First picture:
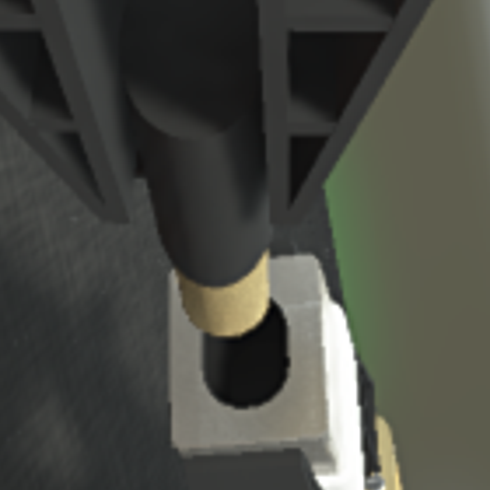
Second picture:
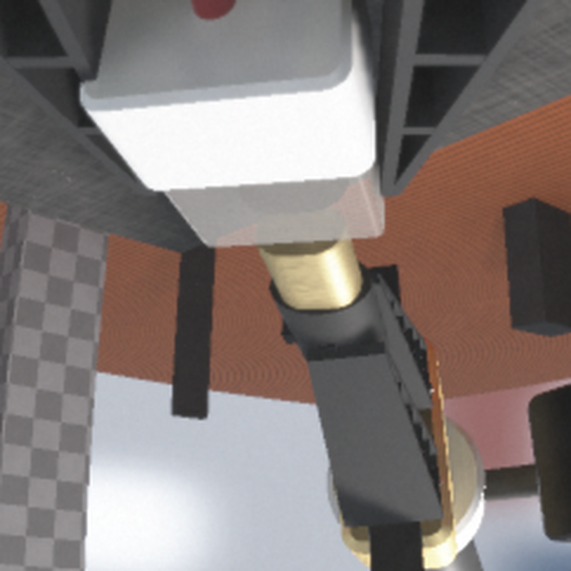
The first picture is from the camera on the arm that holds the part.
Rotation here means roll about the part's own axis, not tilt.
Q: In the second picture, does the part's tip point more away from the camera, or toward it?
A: Toward
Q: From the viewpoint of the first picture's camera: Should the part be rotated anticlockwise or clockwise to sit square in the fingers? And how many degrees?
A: Clockwise, 4.5°
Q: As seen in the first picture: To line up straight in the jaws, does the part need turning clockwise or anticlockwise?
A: Clockwise
